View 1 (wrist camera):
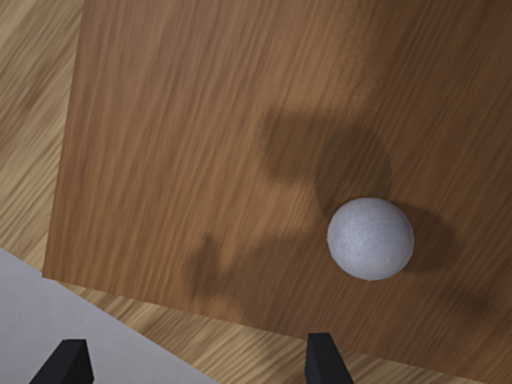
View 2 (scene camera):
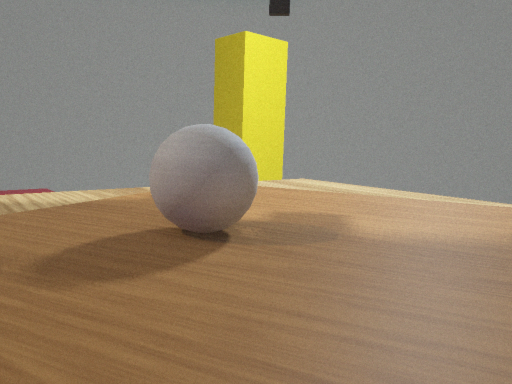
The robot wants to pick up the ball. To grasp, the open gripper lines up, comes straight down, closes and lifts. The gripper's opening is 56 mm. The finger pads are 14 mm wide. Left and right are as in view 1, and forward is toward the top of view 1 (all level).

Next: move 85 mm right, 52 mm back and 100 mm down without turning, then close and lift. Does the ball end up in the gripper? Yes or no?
No

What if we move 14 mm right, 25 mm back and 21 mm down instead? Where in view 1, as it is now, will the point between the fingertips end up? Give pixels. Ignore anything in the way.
(250, 360)

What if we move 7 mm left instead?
(174, 358)

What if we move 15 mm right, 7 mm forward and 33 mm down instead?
(251, 263)

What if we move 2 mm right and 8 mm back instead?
(210, 377)

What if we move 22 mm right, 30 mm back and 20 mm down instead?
(272, 372)
